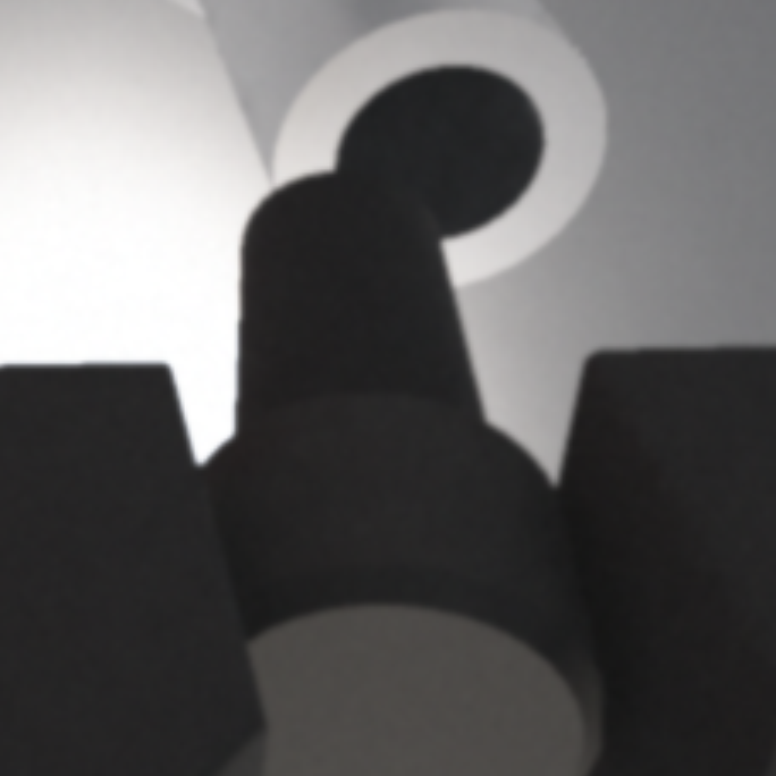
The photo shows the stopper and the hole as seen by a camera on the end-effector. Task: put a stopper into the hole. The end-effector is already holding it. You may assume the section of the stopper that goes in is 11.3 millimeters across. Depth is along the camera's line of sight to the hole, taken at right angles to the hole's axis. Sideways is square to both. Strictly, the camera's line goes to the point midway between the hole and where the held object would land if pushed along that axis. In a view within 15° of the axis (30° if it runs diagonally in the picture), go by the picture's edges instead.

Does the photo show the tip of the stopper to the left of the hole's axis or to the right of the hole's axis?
left

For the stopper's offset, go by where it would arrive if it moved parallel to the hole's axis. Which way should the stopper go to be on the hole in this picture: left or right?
right

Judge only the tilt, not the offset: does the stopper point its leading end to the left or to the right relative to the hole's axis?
right

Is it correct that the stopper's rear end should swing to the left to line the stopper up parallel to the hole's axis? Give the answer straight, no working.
no

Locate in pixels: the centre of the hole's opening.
x=439, y=156

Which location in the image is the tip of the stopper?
x=339, y=250

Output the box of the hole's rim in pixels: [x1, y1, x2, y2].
[334, 64, 545, 242]

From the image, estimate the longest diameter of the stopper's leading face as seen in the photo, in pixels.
203

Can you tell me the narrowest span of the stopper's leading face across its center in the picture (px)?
158

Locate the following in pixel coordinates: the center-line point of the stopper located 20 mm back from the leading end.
x=368, y=536

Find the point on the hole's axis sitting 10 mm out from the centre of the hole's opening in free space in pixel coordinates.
x=498, y=261

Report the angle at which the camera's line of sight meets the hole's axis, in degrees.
37

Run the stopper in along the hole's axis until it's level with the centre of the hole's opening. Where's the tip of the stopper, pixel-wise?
x=304, y=168

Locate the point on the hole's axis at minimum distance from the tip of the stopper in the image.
x=484, y=237
